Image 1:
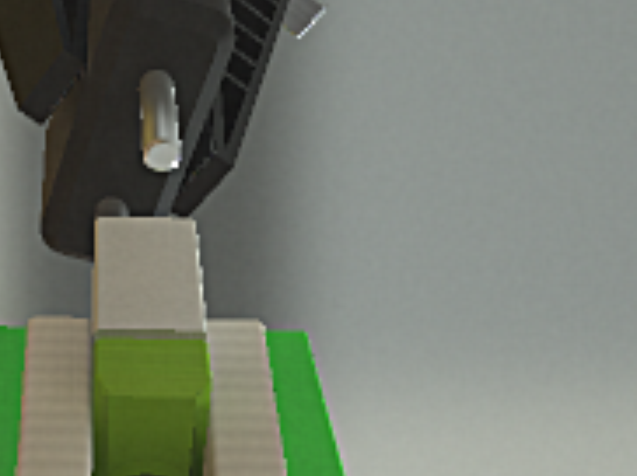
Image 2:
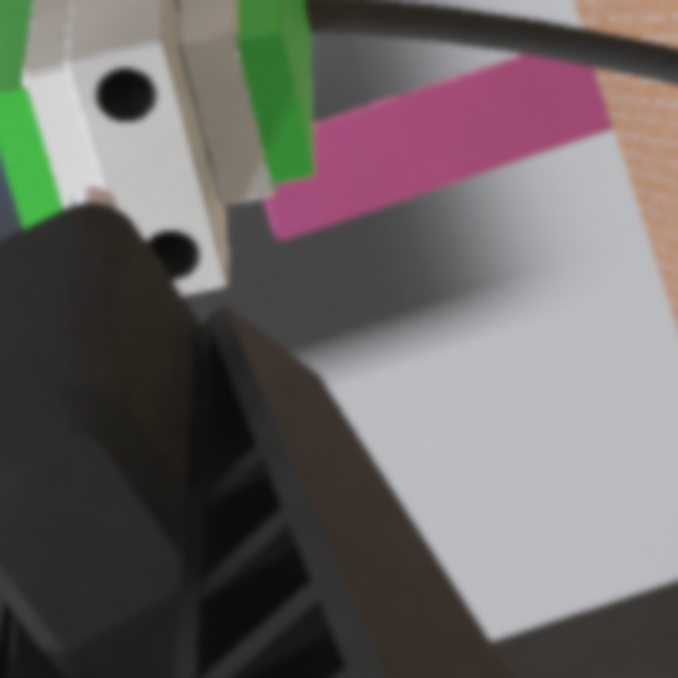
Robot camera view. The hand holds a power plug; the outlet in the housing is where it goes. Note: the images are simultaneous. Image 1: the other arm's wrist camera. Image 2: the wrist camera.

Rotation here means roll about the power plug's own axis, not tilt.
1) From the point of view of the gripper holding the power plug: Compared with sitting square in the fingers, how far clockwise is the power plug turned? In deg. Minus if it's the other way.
19.6
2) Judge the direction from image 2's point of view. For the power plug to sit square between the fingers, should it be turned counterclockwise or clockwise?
Counterclockwise
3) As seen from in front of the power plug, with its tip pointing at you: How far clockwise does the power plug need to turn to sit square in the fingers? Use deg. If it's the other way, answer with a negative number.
19.6
